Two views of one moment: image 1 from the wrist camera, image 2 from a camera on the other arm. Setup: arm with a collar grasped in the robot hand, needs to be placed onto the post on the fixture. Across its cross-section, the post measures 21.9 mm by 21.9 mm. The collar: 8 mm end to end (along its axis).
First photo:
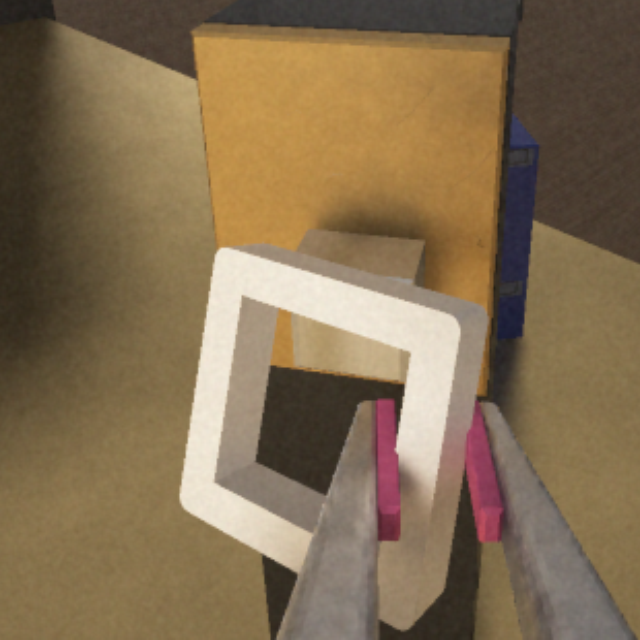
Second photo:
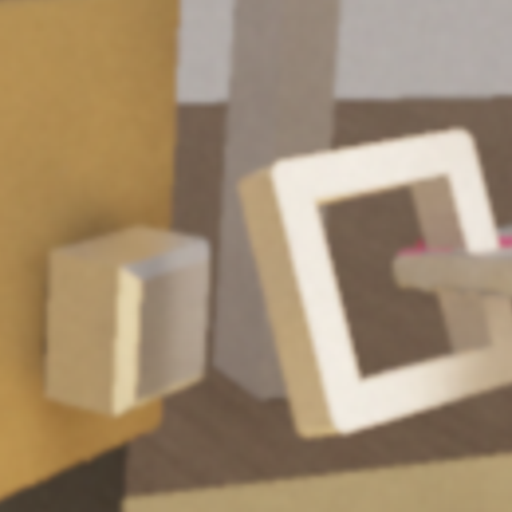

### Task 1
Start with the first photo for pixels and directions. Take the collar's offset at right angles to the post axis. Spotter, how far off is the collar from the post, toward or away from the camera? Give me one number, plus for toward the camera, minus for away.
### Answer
+12.2 mm
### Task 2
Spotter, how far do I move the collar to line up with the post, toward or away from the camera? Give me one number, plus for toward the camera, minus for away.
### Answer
-12.2 mm
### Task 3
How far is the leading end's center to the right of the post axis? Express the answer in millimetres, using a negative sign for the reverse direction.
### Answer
2.9
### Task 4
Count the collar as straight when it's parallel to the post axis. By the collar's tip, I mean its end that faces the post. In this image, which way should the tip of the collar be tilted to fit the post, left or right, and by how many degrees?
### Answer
Left, 25.7 degrees
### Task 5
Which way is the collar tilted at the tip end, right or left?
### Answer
Right
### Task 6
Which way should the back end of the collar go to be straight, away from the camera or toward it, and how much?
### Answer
Away from the camera, 18.3 degrees.
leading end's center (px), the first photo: (342, 404)
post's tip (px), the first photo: (348, 332)
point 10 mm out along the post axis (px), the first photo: (333, 371)
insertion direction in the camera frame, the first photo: [0.21, -0.40, 0.89]
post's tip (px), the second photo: (172, 328)
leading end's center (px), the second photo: (366, 284)
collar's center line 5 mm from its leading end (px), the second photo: (389, 278)
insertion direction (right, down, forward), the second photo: [-0.84, -0.16, 0.51]
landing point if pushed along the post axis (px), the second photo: (200, 248)
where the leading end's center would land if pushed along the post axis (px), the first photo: (384, 284)
